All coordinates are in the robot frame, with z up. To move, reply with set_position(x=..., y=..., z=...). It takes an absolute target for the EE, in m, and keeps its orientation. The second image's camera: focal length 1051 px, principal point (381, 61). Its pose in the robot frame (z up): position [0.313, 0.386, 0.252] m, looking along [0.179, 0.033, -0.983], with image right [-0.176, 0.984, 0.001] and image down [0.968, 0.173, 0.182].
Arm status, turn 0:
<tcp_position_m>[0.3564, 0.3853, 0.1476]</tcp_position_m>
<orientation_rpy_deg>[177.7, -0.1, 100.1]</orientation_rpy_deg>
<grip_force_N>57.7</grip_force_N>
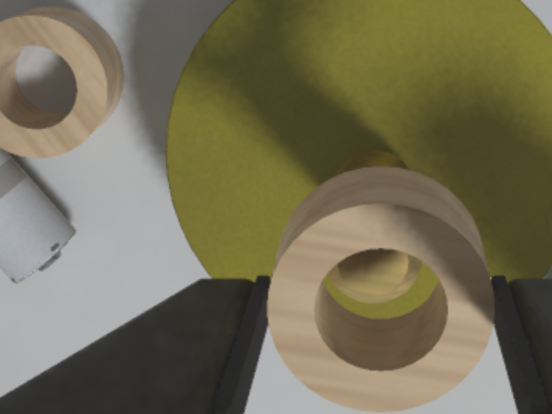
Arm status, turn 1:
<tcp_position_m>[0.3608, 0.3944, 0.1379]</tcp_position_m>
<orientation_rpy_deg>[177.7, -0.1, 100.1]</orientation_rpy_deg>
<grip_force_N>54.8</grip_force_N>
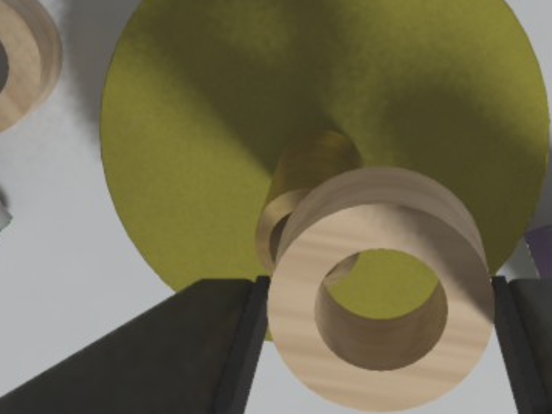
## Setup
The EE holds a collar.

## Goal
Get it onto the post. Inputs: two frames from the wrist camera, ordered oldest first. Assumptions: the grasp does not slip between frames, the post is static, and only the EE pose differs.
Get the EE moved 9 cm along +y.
set_position(x=0.3608, y=0.4844, z=0.1379)
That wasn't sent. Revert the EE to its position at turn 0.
set_position(x=0.3564, y=0.3853, z=0.1476)
